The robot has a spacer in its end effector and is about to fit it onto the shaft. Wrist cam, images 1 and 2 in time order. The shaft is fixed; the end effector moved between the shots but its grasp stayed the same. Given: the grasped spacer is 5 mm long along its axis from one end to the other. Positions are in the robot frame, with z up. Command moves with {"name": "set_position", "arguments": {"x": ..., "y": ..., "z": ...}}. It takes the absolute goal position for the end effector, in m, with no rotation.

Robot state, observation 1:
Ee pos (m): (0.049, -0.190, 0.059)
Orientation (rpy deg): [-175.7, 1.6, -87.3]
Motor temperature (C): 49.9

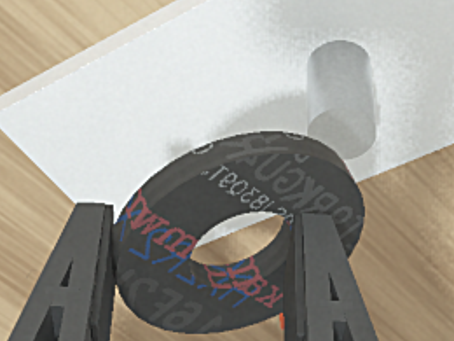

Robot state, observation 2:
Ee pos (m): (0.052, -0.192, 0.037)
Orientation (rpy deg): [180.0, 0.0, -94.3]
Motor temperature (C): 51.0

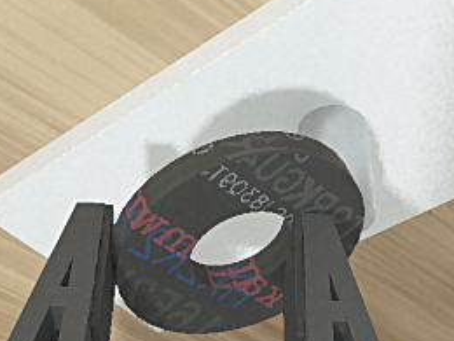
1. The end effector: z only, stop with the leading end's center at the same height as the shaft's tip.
{"name": "set_position", "arguments": {"x": 0.052, "y": -0.192, "z": 0.028}}
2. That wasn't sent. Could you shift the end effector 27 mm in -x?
{"name": "set_position", "arguments": {"x": 0.025, "y": -0.192, "z": 0.037}}
